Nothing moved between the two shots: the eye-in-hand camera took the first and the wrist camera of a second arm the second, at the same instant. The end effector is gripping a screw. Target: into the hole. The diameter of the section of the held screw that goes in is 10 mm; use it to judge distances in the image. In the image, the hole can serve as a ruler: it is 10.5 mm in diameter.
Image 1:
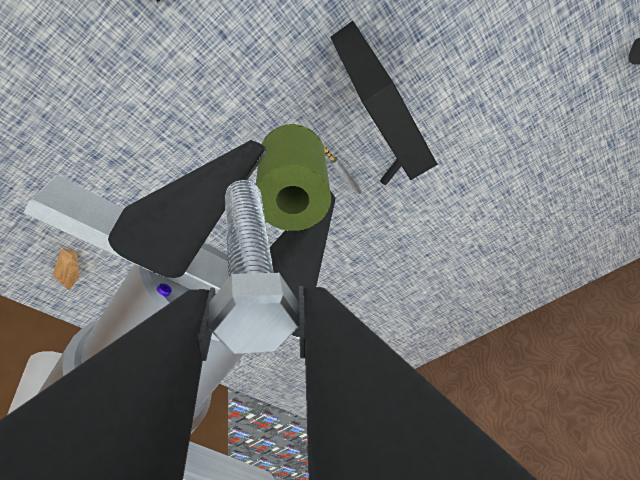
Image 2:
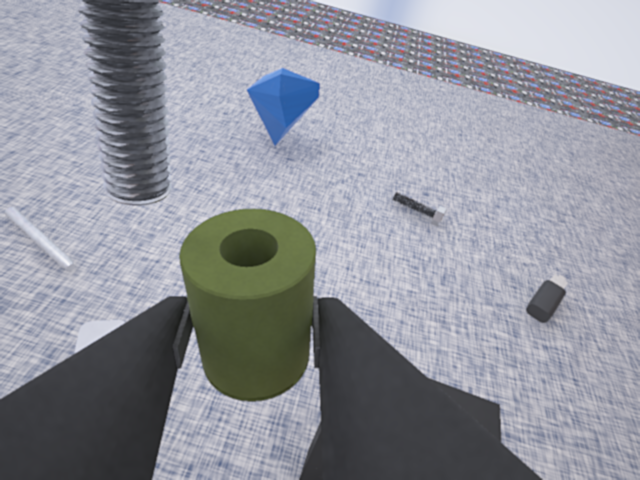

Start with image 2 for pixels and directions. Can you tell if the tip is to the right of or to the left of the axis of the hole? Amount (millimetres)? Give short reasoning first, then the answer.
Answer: Tip at [138, 190], hole at [249, 246]
Gap along the axis ≈ 12.0 mm
Pushed straight in, it lands at [153, 247]
Its miss has a component of 94.0 px left
Scale that way ≈ 5.82 px/mm
Offset = 94.0 / 5.82 = 16.2 mm
Answer: left, 16.2 mm

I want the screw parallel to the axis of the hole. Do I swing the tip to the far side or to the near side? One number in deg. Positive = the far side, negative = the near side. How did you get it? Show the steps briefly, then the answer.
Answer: Tip at [138, 190]
20 mm back along its center line: [126, 58]
If it were straight, that would be at [104, 60]
The difference has a component of 2.3 px to the far side
At about 2.52 px/mm, that's 2.3 / 2.52 = 0.9 mm
Its back end leans asin(0.9 / 20) = 3° that way, so its tip points to the near side
Answer: 3

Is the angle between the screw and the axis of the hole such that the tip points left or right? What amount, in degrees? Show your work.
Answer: Tip at [138, 190]
20 mm back along its center line: [126, 58]
If it were straight, that would be at [104, 60]
The difference has a component of 21.7 px right
At about 8.31 px/mm, that's 21.7 / 8.31 = 2.6 mm
Its back end leans asin(2.6 / 20) = 7° that way, so its tip points left
Answer: left, 7°
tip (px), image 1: [243, 194]
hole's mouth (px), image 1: [292, 200]
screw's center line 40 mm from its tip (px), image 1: [253, 295]
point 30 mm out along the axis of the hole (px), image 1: [293, 261]
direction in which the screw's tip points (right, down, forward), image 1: [-0.19, -0.60, 0.78]
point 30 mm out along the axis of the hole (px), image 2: [236, 79]
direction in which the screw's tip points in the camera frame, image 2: [-0.16, 0.80, 0.57]
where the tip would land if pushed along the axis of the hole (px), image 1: [246, 174]
